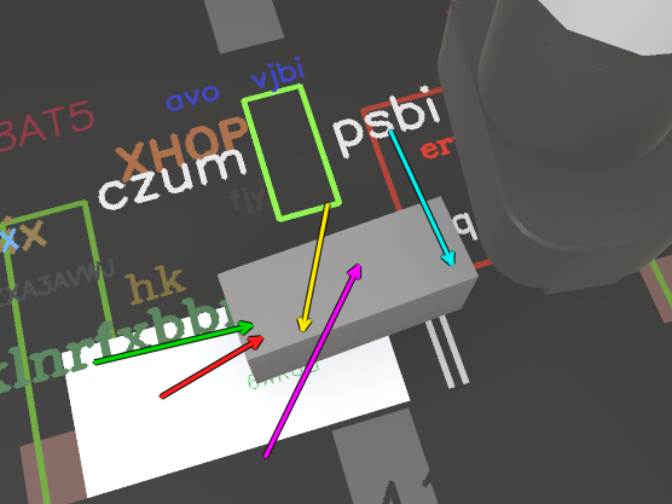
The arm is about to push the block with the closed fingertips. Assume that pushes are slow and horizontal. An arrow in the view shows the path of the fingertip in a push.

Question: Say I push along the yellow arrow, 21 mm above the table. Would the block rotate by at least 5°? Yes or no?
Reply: Yes
